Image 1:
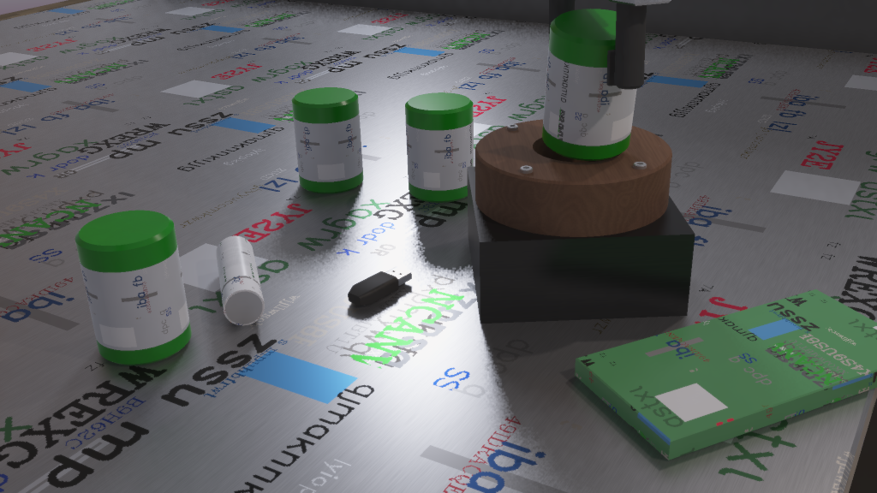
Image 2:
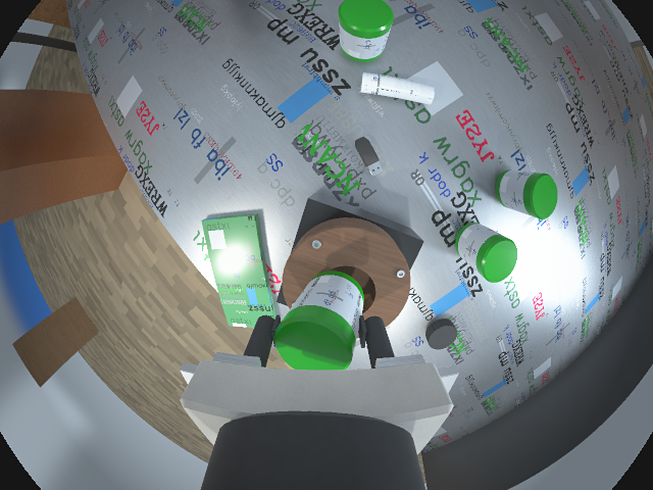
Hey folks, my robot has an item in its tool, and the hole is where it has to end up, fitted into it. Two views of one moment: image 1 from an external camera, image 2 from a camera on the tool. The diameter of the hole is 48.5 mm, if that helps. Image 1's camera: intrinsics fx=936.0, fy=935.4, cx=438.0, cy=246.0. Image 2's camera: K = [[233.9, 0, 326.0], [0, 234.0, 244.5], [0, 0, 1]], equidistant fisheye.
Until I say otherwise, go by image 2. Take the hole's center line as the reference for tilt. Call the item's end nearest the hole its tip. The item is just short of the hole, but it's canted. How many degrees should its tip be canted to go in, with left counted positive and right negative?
+9°

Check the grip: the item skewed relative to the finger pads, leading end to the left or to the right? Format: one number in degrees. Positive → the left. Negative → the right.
-14

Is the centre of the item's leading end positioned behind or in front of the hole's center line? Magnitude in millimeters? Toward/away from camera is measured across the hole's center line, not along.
In front, 0.1 mm
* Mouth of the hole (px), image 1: [578, 146]
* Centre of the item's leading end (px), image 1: [585, 141]
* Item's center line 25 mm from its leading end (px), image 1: [589, 97]
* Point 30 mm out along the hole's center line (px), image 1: [580, 91]
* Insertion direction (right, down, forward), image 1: [0.03, 0.90, 0.43]
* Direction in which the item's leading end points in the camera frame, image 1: [0.00, 0.83, 0.56]
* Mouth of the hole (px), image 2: [345, 293]
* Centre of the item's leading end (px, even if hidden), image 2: [335, 296]
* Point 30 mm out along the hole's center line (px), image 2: [345, 315]
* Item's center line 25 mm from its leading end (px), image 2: [327, 314]
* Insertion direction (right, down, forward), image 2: [0.08, -0.31, 0.95]
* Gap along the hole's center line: 5.3 mm
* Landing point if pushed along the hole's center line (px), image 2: [335, 293]
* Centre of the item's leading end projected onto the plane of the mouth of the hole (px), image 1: [585, 151]
